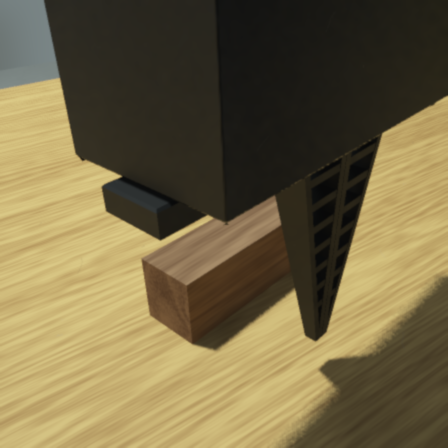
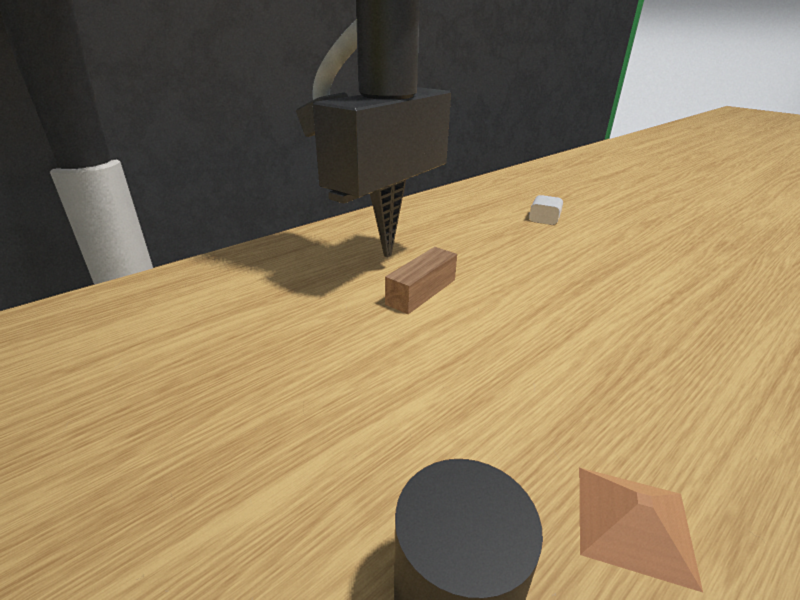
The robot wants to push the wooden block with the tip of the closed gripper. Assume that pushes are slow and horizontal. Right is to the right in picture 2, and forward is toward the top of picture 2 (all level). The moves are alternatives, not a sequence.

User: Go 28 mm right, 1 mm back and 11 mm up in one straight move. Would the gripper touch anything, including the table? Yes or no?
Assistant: No

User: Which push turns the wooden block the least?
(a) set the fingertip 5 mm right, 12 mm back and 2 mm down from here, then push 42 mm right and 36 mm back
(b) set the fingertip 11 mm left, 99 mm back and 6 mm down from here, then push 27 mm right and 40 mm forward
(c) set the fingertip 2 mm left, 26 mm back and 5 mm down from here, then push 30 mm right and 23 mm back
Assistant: (b)

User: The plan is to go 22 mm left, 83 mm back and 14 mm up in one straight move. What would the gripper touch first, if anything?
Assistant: Nothing

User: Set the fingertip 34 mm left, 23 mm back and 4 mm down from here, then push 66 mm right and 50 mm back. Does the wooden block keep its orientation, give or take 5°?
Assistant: No

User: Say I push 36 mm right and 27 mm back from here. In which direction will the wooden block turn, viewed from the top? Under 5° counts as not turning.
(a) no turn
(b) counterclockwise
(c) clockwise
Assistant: c

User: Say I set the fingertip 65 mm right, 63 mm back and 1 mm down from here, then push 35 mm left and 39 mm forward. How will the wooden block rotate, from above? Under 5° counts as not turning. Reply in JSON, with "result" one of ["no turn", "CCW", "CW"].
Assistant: {"result": "CCW"}
